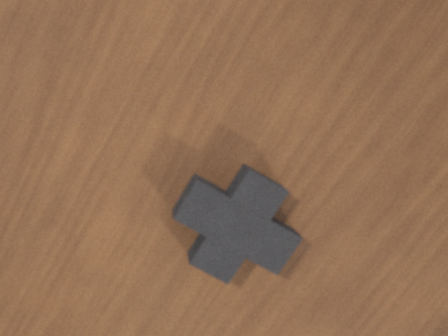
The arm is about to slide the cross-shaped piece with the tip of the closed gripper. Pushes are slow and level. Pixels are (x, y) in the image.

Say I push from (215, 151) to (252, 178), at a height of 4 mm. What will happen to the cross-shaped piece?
It slides, and turns clockwise by about 25° (seen from above).
